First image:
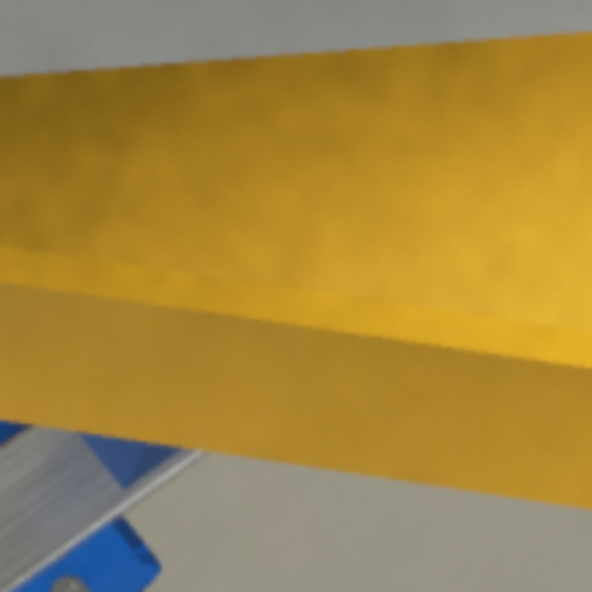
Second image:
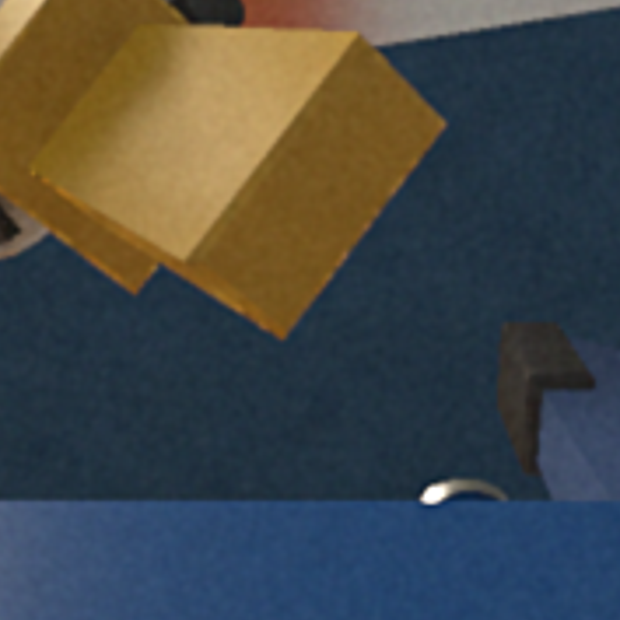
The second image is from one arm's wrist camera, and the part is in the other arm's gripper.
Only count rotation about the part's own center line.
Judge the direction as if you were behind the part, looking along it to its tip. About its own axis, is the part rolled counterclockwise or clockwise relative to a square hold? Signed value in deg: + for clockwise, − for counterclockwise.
12
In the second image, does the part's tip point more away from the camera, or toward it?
Toward
